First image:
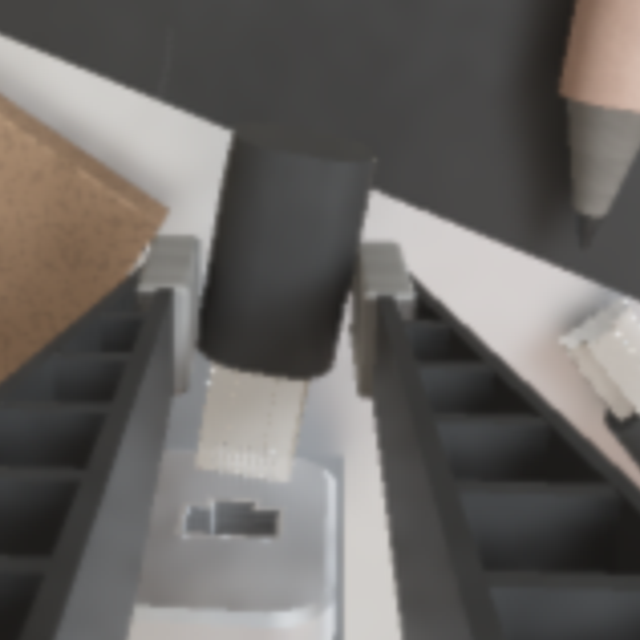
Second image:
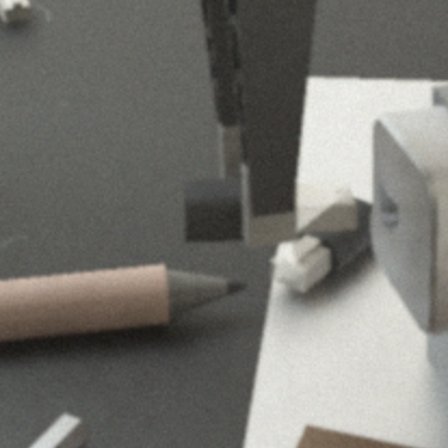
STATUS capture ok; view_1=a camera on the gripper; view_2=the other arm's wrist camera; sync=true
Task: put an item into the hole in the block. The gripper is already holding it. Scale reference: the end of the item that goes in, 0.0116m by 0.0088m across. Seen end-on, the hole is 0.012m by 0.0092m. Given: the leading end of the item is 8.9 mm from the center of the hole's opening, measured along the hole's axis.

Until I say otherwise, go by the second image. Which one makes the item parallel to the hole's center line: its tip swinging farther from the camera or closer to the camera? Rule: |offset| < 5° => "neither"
Farther

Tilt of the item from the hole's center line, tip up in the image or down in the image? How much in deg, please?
Down, 6°

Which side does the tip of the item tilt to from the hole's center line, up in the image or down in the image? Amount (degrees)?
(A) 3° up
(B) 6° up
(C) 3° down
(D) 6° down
D

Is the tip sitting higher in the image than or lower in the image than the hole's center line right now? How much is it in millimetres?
Higher, 2 mm

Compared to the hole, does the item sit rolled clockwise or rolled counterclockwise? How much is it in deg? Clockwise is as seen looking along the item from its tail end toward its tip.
Counterclockwise, 2°

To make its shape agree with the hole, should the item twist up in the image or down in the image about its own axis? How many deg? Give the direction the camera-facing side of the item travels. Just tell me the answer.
Down, 2°
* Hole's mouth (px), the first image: (230, 521)
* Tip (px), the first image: (242, 463)
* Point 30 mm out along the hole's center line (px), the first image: (234, 299)
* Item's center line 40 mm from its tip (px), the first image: (302, 155)
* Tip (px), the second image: (352, 205)
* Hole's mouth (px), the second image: (388, 207)
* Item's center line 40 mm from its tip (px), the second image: (189, 210)
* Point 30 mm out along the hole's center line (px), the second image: (270, 225)
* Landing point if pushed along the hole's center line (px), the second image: (386, 200)
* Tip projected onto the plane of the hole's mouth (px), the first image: (241, 527)
